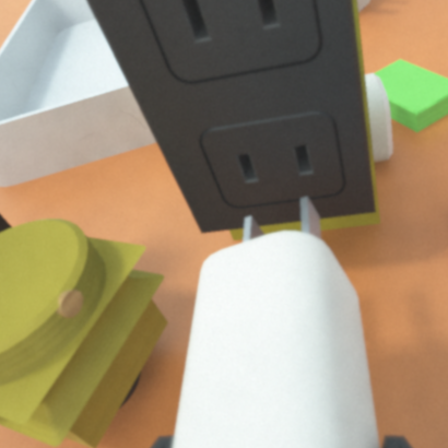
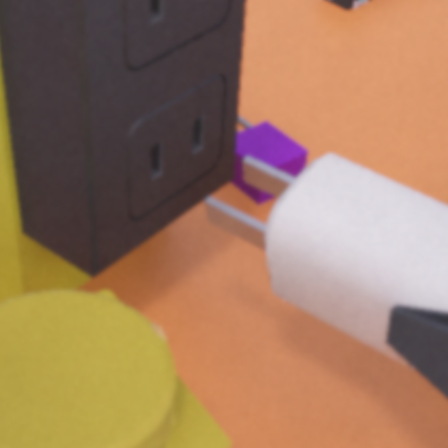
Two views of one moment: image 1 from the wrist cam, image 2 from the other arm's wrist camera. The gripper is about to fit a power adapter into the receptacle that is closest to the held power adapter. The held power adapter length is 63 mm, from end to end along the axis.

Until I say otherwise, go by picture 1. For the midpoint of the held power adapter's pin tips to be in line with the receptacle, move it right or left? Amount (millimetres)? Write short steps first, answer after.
Tip at x=282, y=216, receptacle at x=274, y=164
Gap along the axis ≈ 11.8 mm
Pushed straight in, it lands at x=284, y=179
Its miss has a component of 10.5 px right
Scale that way ≈ 4.45 px/mm
Offset = 10.5 / 4.45 = 2.4 mm
=> Left, 2.4 mm
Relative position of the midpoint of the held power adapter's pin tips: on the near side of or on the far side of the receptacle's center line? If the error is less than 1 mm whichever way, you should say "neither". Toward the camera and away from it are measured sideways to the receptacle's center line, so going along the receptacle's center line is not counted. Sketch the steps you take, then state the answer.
Picture 1: tip at x=282, y=216, receptacle at x=274, y=164
Picture 2: tip at x=226, y=188, receptacle at x=178, y=147
Let g be the gap along the axis, d the offset away from picture 1's camera, and s the offset to the right in picture 1
s ≈ 2.4 mm
In picture 1 it looks 10.6 mm out along the axis: 0.63 g + 0.78 d - 0.01 s = 10.6
In picture 2 it looks 2.6 mm across the axis (down is positive): 0.89 d - 0.45 s = 2.6
Solving: g = 11.7 mm, d = 4.1 mm
=> Far side
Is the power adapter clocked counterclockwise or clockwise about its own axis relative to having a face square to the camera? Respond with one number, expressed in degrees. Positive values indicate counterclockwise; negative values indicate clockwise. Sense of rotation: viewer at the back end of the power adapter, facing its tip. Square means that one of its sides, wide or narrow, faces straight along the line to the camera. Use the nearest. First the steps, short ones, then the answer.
Across its tip, its midline runs from x=252, y=226 to x=313, y=205
Square to the camera, that would run from x=248, y=216 to x=315, y=215
So it's rolled about 26° counterclockwise
=> 26
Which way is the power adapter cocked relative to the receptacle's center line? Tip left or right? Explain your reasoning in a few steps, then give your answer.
Tip at x=282, y=216
30 mm back along its center line: x=282, y=345
If it were straight, that would be at x=274, y=346
The difference has a component of 7.9 px right
At about 6.14 px/mm, that's 7.9 / 6.14 = 1.3 mm
Its back end leans asin(1.3 / 30) = 2° that way, so its tip points left
=> Left
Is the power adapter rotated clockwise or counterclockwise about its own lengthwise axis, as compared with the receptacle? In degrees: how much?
Counterclockwise, 13 degrees
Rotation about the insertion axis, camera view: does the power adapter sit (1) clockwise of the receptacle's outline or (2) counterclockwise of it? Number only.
2
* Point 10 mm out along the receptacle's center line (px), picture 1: x=272, y=194
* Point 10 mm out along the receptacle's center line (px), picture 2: x=216, y=168
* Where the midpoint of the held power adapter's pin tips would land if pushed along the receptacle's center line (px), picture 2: x=181, y=163
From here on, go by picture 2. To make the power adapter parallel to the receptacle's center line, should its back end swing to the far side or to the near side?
Near side
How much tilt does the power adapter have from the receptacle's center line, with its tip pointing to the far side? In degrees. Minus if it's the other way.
-2
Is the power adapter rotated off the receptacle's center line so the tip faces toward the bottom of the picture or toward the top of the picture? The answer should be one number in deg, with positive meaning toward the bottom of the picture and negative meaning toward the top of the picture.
2
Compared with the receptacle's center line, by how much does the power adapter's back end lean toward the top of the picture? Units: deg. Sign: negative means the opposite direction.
2
